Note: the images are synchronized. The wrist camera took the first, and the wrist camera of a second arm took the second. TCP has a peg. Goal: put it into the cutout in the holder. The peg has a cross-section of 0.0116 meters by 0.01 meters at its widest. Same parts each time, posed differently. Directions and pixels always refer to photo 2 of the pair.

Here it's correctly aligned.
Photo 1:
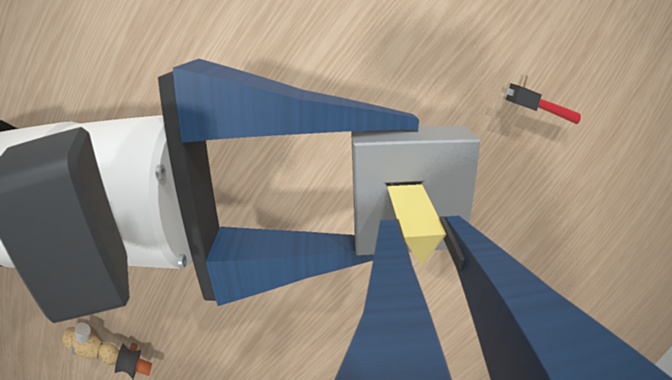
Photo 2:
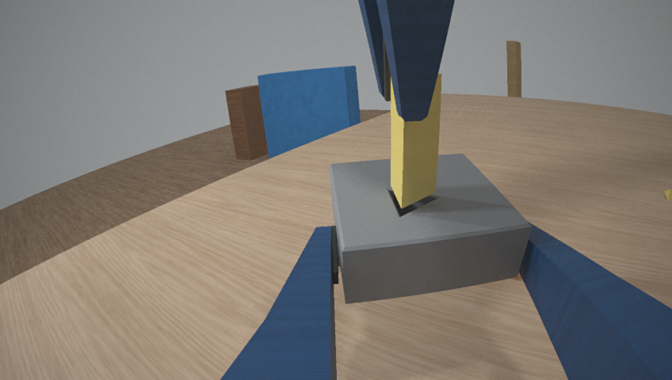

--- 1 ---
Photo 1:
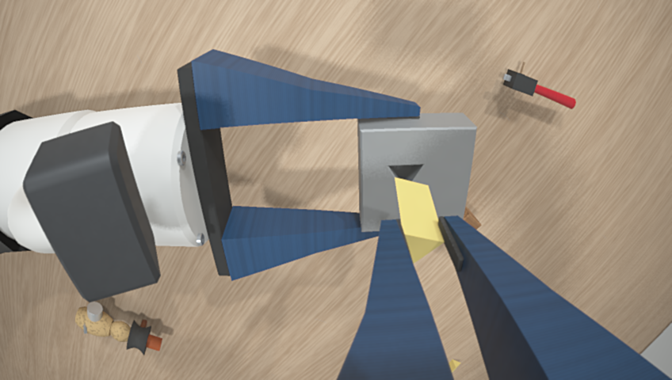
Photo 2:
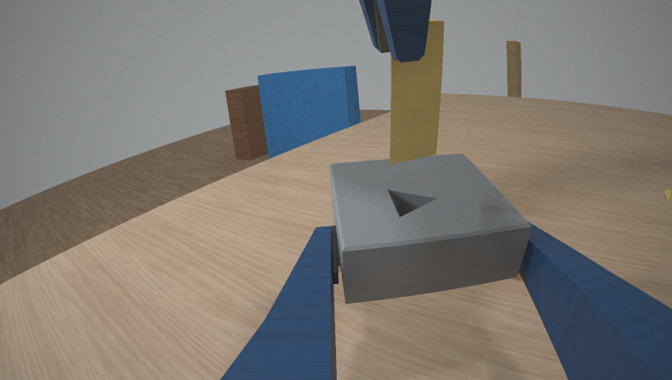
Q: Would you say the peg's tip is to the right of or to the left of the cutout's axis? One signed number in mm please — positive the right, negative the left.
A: -1.1

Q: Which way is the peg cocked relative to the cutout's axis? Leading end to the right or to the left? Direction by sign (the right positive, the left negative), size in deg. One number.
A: -1

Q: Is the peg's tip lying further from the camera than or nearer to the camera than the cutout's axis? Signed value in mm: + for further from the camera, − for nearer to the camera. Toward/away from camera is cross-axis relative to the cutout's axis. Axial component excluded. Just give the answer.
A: -2.0

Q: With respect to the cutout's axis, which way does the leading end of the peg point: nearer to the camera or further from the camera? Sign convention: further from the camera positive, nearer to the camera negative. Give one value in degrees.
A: 4

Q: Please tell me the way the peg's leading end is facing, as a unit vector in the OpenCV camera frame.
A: [0.05, 0.84, 0.54]

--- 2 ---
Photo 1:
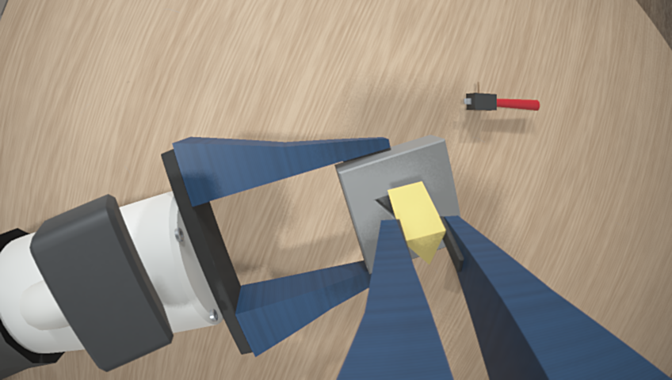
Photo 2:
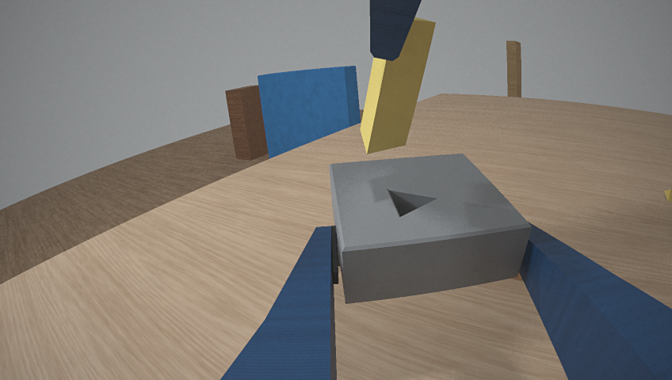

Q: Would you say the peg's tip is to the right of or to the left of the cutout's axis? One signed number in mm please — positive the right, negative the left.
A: -7.6

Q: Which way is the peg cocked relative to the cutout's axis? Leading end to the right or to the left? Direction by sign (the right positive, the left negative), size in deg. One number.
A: -12

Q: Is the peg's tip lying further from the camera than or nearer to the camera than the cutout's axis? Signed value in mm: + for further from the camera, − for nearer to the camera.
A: 0.7

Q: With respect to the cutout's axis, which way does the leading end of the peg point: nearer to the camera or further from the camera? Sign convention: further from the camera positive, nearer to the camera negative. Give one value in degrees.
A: 6

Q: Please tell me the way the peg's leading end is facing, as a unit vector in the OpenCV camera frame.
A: [-0.13, 0.80, 0.59]

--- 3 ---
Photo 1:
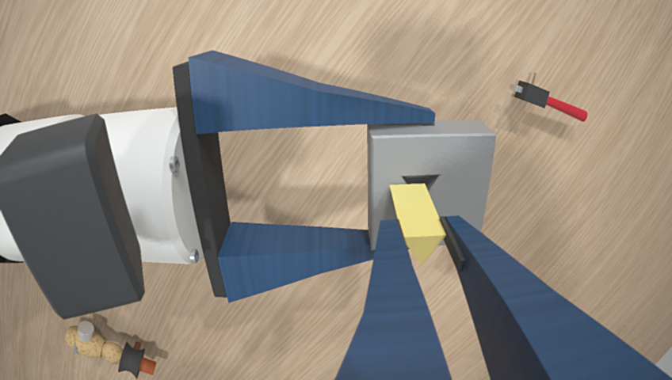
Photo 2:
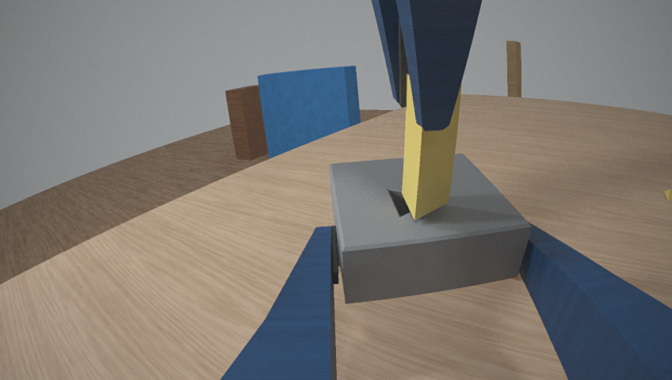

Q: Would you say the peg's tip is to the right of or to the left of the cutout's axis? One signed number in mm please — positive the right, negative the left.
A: 3.1

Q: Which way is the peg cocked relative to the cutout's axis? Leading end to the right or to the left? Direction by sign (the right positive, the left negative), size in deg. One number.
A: -2

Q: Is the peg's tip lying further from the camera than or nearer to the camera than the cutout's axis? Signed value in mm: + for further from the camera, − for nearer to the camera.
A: -4.1

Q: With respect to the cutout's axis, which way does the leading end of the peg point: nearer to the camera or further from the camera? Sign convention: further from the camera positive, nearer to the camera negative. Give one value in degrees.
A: 1

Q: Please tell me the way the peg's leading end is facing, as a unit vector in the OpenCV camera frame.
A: [0.04, 0.86, 0.50]

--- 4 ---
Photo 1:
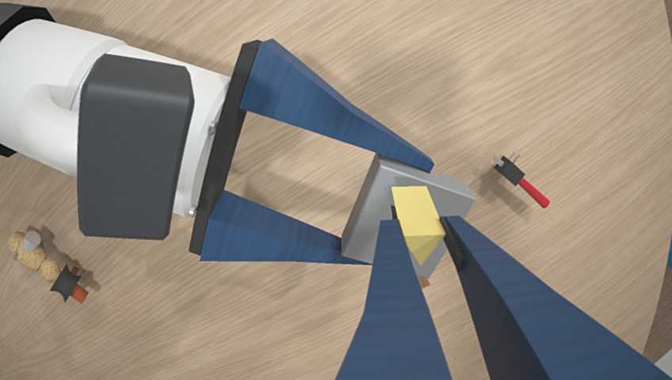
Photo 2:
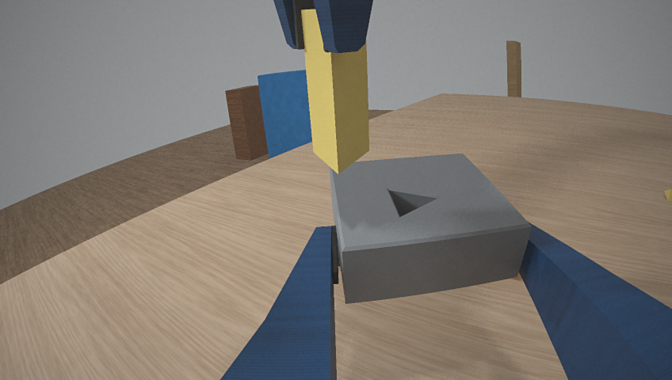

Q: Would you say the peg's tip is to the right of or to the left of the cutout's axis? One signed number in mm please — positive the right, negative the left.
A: -14.9

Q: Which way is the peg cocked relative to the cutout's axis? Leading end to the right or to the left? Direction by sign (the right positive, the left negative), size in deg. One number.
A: 0

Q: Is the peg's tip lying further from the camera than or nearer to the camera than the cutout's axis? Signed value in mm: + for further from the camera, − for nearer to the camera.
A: -10.4

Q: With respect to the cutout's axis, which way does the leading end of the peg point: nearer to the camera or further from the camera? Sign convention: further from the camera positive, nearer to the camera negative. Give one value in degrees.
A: 2

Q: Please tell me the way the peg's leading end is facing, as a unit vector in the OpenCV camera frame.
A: [0.06, 0.86, 0.51]
